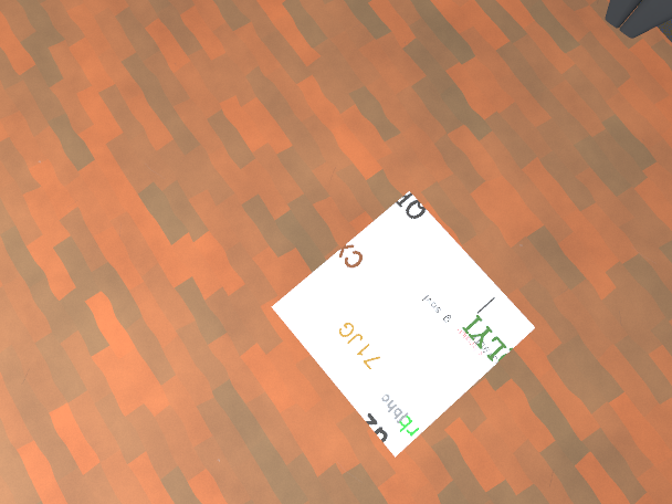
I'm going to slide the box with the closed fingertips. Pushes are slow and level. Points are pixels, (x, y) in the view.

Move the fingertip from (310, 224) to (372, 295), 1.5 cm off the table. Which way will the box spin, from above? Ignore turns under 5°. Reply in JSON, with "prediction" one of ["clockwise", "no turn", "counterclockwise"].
{"prediction": "no turn"}
